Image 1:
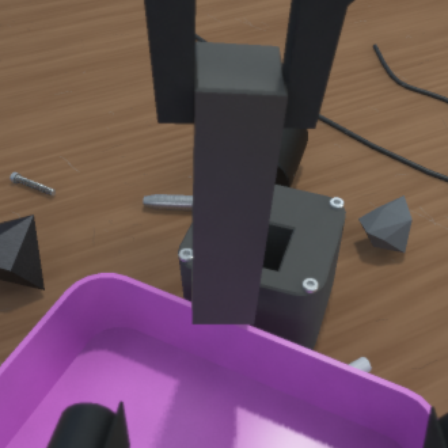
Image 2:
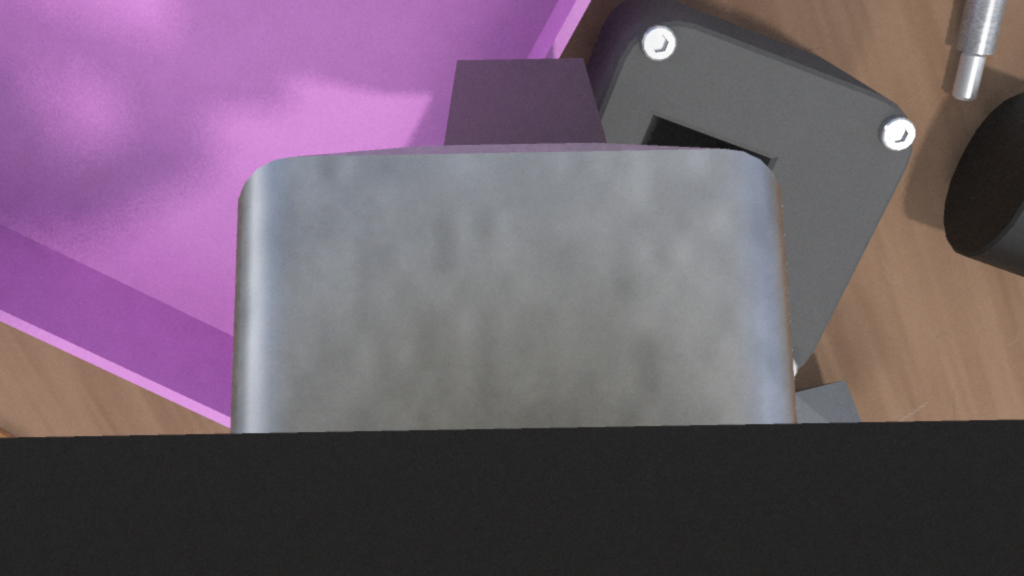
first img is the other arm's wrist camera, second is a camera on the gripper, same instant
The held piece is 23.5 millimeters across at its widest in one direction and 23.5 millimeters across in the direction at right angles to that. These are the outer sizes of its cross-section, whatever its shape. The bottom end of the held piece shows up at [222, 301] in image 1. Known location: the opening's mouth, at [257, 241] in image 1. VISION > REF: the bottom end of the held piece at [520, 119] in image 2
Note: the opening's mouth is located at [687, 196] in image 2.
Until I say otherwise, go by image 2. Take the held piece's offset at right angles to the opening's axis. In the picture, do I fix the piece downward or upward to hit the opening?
Fix it downward in the picture.

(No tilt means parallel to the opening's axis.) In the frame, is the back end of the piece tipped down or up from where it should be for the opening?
down

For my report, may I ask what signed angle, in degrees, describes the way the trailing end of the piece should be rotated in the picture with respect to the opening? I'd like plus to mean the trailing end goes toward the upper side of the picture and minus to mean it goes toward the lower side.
+4°

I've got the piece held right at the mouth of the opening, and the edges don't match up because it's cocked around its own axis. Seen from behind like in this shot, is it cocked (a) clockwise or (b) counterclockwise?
b

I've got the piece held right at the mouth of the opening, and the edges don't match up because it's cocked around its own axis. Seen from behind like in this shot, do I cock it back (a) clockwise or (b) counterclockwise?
a

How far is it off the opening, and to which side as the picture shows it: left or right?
33 mm to the left

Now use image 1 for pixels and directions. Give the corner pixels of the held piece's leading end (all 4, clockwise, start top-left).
[193, 279], [248, 279], [251, 323], [193, 324]

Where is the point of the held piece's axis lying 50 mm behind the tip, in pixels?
[229, 206]

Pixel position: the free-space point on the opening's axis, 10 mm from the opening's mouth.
[258, 225]

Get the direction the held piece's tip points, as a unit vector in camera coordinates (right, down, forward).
[-0.11, 0.63, 0.77]

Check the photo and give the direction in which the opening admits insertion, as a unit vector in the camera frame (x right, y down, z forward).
[-0.03, 0.62, 0.78]

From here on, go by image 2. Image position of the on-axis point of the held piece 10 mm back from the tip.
[521, 134]

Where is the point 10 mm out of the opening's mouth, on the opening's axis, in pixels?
[695, 210]

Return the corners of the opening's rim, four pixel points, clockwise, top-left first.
[653, 115], [772, 159], [720, 272], [605, 232]

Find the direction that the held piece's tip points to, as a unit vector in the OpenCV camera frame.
[-0.01, -0.42, 0.91]

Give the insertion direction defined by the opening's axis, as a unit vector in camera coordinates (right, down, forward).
[0.00, -0.35, 0.94]

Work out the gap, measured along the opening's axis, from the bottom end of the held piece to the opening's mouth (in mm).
2 mm

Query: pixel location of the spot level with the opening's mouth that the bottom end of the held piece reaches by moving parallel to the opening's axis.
[520, 116]

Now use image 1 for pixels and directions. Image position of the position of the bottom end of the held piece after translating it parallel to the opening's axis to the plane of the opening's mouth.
[222, 304]

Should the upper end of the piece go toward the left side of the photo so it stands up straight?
Yes

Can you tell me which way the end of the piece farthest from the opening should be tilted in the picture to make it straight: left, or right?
Left
